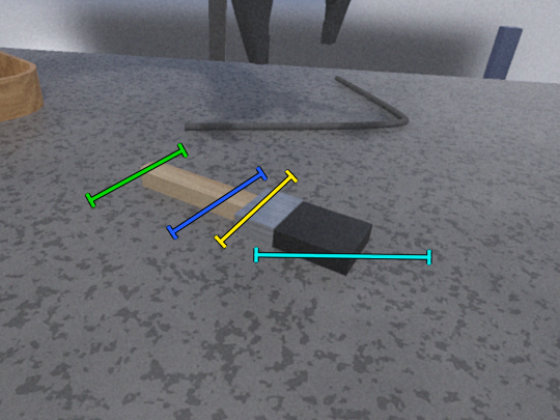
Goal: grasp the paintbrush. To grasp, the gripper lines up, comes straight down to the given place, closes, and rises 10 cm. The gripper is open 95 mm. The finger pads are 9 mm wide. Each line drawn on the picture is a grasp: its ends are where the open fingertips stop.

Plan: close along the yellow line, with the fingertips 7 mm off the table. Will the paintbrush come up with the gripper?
Yes.
